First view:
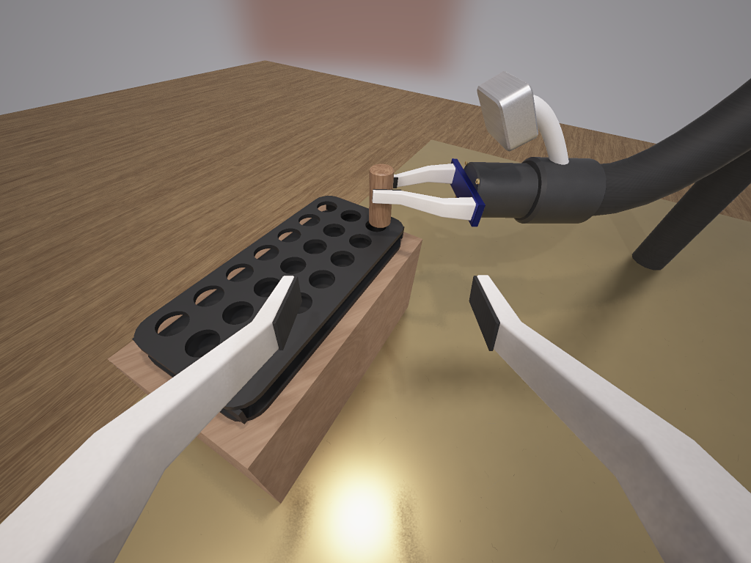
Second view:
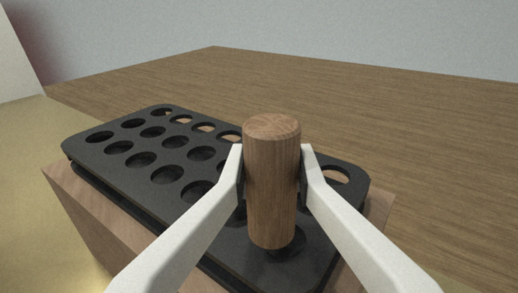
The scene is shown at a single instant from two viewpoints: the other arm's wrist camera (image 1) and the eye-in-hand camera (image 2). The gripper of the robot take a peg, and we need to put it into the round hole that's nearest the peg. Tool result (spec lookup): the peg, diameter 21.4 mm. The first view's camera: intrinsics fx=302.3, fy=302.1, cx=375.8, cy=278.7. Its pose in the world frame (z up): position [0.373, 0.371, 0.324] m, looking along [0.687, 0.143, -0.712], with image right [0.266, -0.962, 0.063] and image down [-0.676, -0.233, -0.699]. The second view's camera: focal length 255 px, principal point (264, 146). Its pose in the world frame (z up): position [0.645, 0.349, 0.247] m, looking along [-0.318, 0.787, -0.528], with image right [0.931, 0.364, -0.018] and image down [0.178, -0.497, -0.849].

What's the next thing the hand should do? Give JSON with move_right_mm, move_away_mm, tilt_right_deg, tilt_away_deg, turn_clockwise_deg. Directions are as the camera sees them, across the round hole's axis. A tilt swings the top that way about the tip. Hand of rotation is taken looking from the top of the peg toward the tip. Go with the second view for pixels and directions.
{"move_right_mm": 6.2, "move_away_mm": 2.9, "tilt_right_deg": 0, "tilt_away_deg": -2, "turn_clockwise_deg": 0}
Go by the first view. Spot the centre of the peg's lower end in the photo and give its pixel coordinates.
(379, 222)
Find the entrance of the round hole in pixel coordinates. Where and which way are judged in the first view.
(375, 225)
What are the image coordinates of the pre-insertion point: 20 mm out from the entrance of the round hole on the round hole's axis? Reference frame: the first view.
(377, 208)
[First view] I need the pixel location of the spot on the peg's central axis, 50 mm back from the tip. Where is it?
(381, 174)
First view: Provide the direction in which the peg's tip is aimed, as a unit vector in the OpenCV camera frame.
[-0.02, 0.70, 0.71]
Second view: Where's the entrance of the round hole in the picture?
(284, 238)
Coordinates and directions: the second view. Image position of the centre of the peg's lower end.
(271, 231)
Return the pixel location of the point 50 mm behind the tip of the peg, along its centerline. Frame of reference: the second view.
(271, 135)
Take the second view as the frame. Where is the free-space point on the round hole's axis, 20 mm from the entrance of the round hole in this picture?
(285, 209)
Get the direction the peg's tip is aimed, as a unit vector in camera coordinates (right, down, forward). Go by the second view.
[0.01, 0.87, 0.50]
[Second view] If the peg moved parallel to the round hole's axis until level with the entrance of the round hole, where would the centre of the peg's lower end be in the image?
(271, 243)
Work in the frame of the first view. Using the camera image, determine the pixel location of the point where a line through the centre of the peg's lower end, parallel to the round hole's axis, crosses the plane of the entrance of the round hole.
(379, 229)
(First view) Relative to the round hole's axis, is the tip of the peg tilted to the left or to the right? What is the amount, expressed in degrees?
Right, 2 deg
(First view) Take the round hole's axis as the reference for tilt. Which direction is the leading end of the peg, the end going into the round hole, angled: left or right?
right
